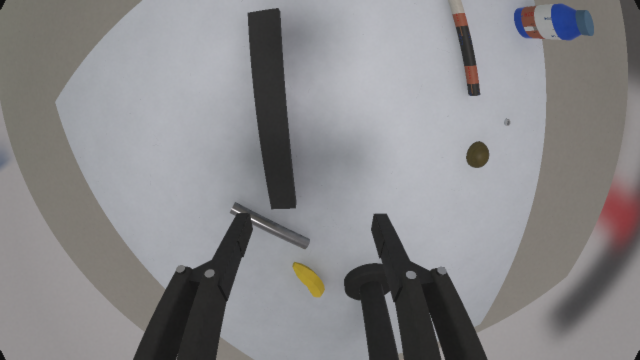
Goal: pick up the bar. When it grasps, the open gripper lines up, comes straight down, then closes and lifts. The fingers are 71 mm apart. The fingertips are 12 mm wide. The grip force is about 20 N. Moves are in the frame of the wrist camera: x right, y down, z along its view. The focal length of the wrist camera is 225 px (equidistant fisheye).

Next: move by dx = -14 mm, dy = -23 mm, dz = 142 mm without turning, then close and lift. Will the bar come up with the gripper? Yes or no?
No
